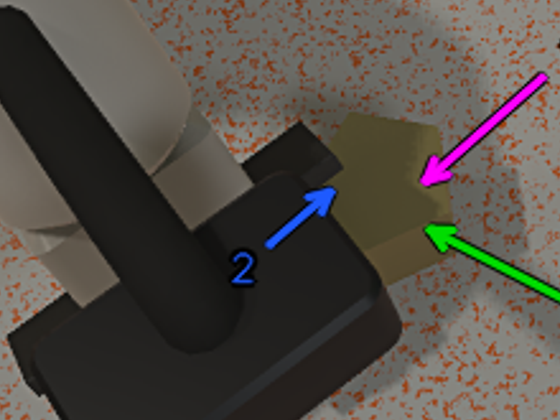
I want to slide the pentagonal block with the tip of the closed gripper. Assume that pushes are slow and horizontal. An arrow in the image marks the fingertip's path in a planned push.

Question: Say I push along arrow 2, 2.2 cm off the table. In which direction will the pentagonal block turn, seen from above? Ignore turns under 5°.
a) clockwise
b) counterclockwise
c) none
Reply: a
